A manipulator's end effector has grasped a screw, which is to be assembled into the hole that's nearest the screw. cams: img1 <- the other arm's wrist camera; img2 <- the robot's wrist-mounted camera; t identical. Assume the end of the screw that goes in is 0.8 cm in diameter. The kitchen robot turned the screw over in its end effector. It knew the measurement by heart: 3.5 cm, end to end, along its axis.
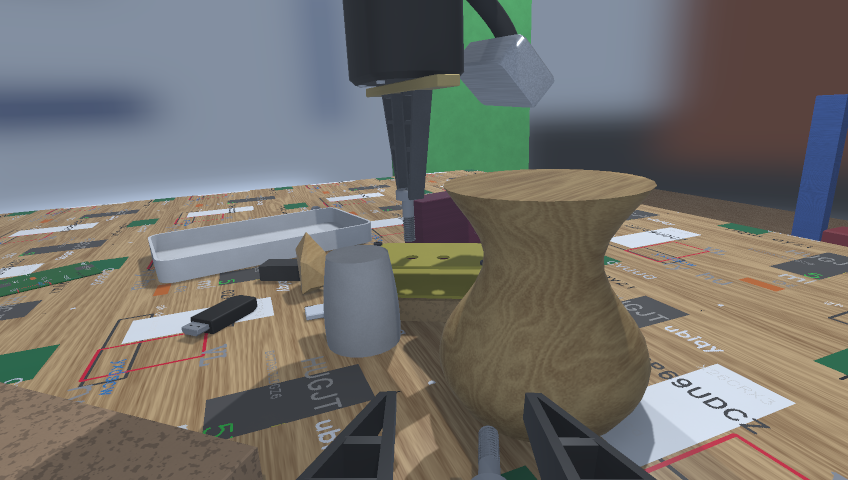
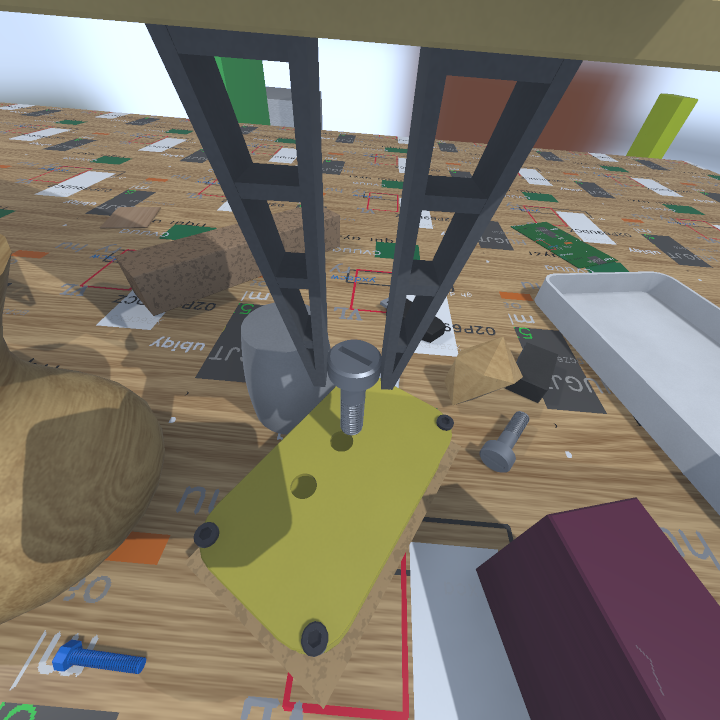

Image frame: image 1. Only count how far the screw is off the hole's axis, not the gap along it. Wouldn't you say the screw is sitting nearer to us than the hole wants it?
No
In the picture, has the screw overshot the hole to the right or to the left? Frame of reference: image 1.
It has overshot to the left.
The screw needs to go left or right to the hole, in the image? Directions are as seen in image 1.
Right
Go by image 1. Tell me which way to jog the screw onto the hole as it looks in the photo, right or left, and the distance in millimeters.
Right, 0.9 millimeters
